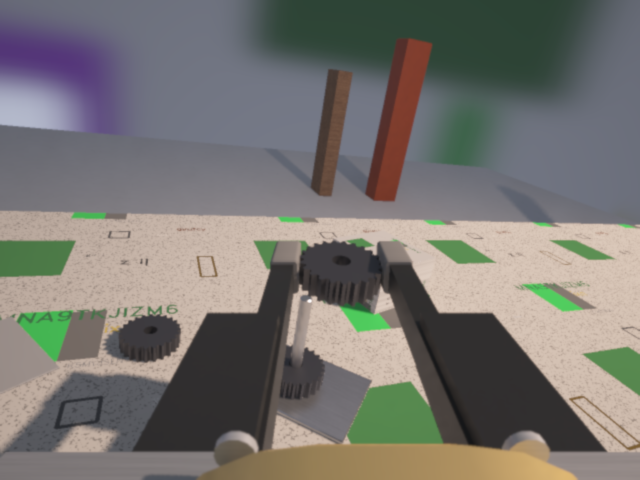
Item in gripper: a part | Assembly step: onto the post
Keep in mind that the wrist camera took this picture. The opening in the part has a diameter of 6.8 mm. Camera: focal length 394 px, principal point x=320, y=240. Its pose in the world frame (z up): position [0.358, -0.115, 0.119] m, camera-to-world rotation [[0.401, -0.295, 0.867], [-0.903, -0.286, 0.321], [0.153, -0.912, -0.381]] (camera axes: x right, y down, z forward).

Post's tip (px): x=306, y=297
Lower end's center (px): x=338, y=281
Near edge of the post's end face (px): x=305, y=300
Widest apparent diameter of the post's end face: 10 px
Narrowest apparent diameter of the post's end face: 5 px
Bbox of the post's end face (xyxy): [301, 294, 311, 300]
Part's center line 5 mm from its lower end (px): x=340, y=269
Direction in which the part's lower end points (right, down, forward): [-0.09, 0.88, 0.46]
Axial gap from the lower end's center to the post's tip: 27 mm
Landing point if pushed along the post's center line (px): x=326, y=342

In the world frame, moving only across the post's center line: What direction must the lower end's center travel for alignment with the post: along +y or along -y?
+y

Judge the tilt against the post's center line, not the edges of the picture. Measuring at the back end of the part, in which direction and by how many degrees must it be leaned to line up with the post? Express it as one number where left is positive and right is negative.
-3°

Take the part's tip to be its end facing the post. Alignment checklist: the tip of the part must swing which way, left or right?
left

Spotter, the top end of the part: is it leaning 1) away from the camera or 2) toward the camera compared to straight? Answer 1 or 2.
2

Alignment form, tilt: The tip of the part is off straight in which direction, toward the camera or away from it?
The tip is off straight by 5° away from the camera.

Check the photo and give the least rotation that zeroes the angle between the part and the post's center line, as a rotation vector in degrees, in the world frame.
[1, 6, 0]

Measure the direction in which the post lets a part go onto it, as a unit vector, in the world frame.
[0.00, 0.00, -1.00]

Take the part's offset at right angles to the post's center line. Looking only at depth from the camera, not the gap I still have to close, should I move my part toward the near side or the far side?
Toward the far side.

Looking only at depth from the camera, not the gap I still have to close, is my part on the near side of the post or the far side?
It's on the near side.

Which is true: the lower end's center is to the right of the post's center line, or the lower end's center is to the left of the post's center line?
Right

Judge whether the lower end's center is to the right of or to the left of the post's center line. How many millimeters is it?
12 mm right

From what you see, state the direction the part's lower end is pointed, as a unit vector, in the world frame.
[0.11, -0.02, -0.99]
